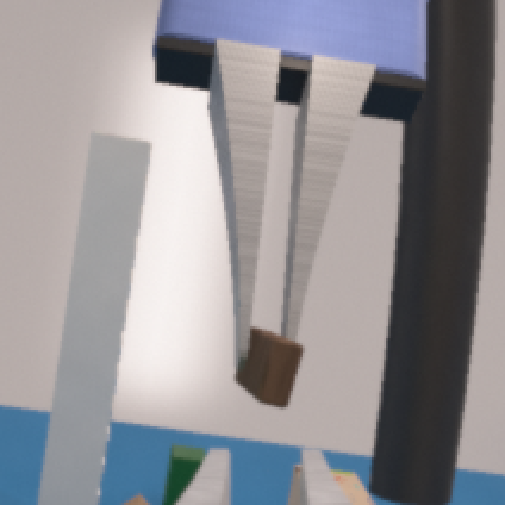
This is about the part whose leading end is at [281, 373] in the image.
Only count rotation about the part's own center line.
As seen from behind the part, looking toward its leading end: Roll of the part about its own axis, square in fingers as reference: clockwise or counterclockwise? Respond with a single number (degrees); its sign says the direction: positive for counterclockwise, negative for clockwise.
7.9
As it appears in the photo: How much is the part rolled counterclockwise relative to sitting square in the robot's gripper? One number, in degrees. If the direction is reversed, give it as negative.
-7.9
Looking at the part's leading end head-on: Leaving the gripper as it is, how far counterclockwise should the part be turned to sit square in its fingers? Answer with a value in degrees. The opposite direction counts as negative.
7.9
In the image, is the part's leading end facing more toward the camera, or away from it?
toward
